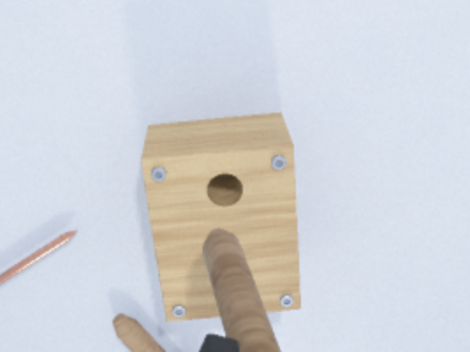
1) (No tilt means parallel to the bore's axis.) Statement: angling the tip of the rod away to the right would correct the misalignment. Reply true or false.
true
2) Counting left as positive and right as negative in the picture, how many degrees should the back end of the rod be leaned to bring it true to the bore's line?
7°
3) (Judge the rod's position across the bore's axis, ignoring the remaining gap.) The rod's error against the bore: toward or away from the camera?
Away
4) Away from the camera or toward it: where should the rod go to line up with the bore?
Toward it
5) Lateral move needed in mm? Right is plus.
3.4 mm
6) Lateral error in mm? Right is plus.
-3.4 mm
